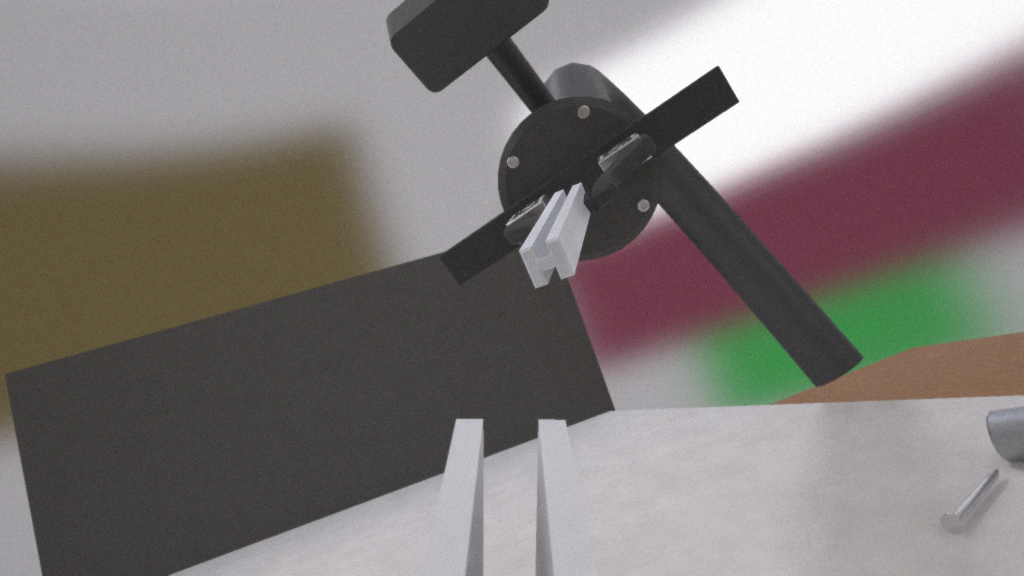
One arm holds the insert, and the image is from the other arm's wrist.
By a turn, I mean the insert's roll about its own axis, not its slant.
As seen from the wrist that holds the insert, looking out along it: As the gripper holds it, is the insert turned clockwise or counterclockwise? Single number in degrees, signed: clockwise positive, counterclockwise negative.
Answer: -12
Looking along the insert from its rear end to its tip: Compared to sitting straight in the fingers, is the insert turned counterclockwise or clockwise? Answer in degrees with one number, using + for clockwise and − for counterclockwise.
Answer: -12
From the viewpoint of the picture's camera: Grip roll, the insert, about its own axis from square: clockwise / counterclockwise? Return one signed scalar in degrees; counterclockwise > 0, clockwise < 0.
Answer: -12
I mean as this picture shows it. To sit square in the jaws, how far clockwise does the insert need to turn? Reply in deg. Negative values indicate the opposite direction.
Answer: -12
